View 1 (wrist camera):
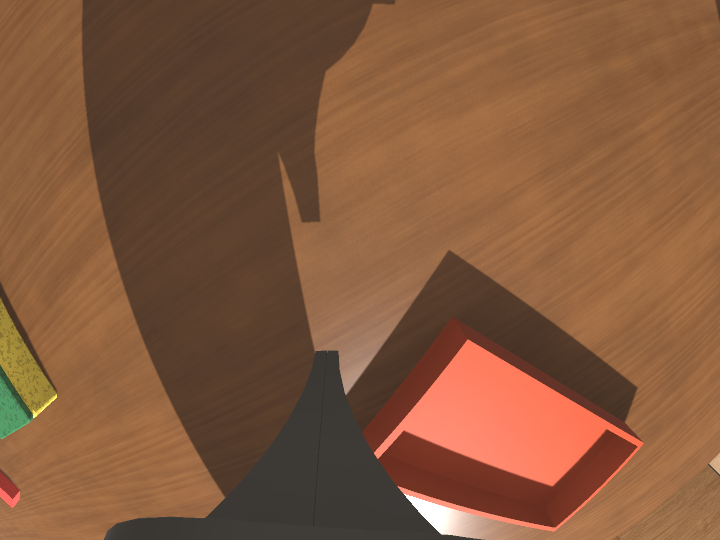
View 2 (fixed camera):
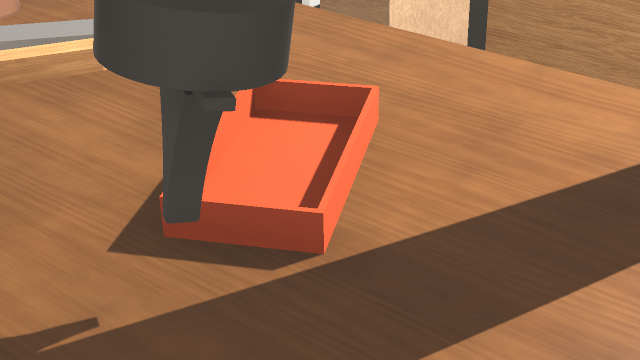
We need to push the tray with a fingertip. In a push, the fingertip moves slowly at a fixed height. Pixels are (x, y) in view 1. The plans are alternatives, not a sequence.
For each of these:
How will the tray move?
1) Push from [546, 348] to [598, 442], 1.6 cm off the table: It slides, and turns clockwise by about 10° (seen from above).
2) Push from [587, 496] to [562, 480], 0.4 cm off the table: It slides along with almost no turn.
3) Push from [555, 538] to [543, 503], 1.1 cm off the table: It slides along with almost no turn.
